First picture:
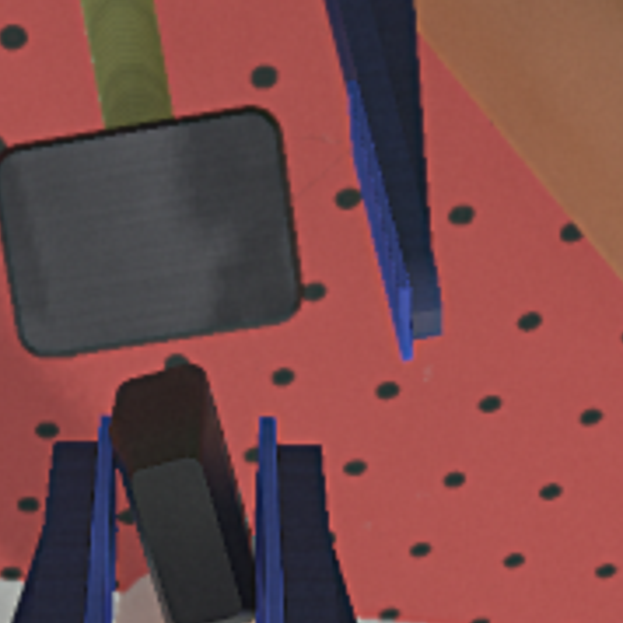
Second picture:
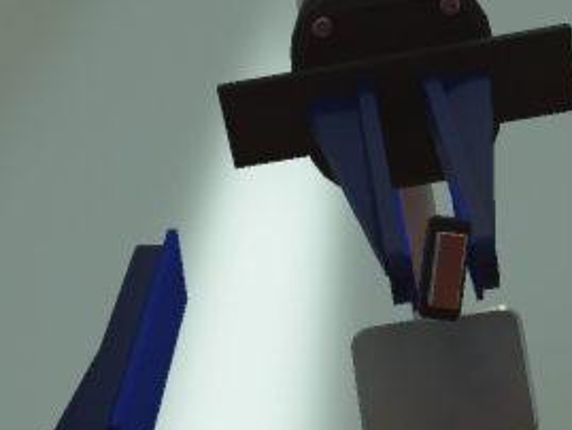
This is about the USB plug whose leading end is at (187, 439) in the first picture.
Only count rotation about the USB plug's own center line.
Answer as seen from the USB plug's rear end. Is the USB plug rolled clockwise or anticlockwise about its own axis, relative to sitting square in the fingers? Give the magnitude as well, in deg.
anticlockwise, 17°
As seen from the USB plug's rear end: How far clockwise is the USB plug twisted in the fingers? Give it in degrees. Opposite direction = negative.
-17
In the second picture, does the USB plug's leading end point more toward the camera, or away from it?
toward
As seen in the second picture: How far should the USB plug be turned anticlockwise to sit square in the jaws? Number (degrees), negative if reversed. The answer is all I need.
+17
